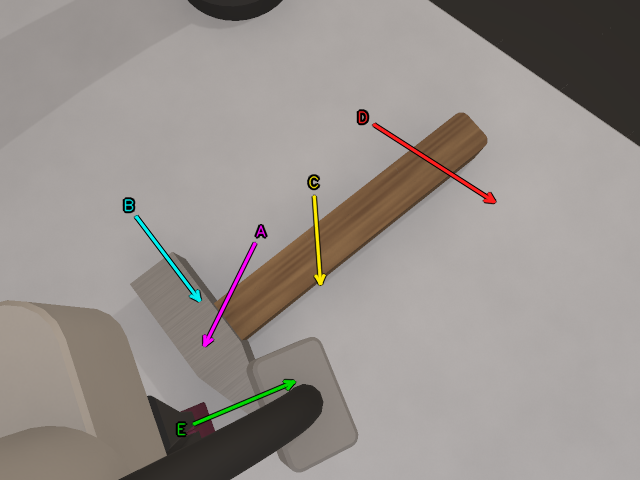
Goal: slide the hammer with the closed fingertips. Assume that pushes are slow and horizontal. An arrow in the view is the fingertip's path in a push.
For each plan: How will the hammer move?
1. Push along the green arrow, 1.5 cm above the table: It slides, and turns counterclockwise by about 30° (seen from above).
